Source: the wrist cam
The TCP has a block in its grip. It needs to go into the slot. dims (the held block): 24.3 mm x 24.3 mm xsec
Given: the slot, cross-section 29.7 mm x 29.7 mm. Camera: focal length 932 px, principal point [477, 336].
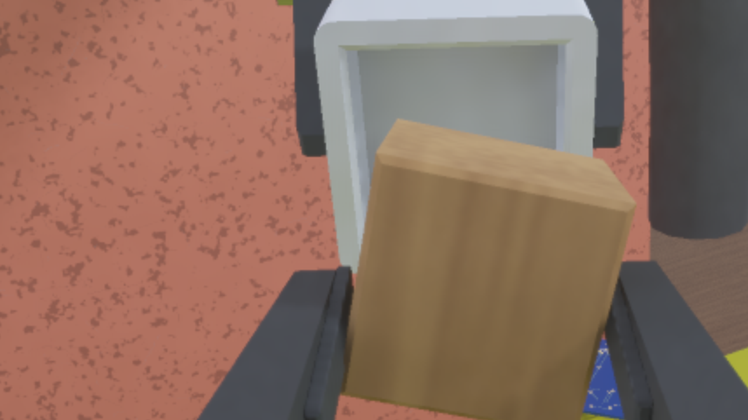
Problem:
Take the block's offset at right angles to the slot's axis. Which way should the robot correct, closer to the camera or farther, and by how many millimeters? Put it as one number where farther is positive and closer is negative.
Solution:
-1.0 mm
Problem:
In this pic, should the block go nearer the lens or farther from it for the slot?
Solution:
Nearer
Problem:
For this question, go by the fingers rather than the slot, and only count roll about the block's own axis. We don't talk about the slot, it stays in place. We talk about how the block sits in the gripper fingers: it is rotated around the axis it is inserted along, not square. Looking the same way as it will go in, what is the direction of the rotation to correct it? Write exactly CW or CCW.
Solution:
CCW
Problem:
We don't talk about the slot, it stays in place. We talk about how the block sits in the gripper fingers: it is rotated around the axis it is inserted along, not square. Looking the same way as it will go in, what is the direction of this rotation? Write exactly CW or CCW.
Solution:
CW
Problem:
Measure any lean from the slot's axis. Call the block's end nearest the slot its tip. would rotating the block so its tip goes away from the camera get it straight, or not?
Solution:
no
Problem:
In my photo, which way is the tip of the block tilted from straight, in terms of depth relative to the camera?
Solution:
Away from the camera
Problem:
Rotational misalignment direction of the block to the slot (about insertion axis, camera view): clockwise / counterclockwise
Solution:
clockwise
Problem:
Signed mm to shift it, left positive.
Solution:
2.6 mm
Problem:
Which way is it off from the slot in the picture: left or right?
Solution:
Right
